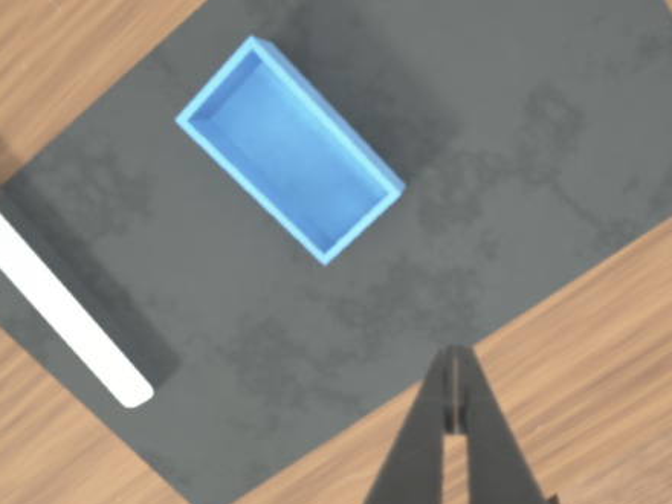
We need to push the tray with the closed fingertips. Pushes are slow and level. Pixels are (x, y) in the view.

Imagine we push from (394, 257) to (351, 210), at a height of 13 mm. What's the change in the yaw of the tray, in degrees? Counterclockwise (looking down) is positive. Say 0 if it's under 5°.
0
